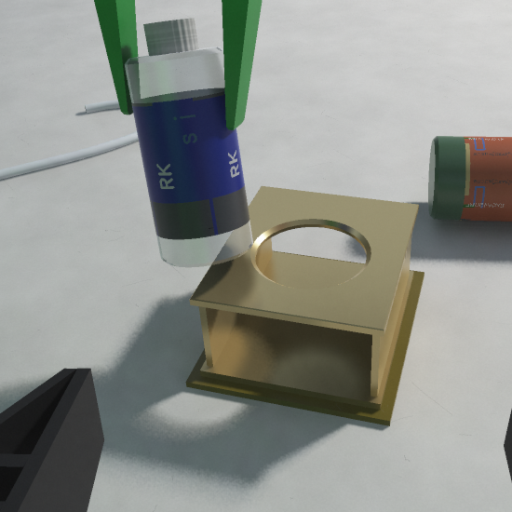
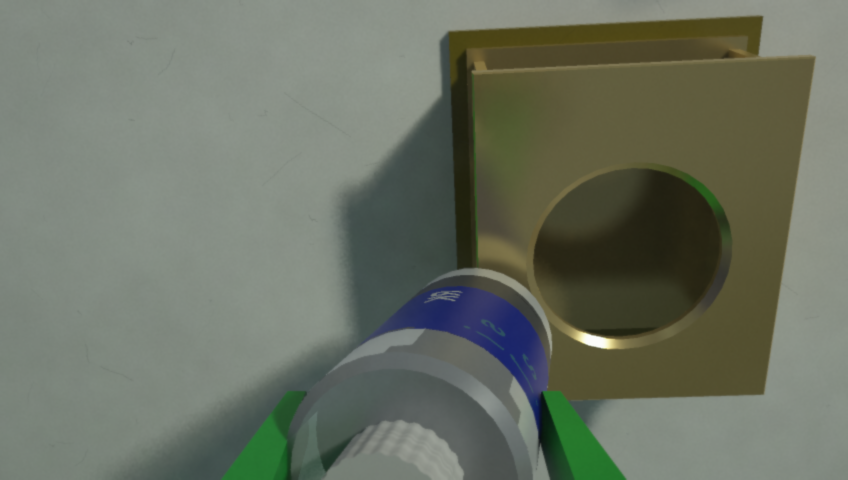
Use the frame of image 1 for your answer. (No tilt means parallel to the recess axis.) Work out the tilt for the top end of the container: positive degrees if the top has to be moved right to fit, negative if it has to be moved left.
+4°
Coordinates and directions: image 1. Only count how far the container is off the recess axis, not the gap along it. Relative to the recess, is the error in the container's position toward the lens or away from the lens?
Toward the lens
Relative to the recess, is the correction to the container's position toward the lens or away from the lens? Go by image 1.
Away from the lens
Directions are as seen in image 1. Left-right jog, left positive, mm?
-44.7 mm
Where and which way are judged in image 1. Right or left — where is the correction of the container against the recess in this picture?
Right
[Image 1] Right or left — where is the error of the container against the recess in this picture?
Left
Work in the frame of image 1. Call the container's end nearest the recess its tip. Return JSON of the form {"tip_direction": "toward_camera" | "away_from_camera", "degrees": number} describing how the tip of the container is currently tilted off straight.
{"tip_direction": "toward_camera", "degrees": 18}
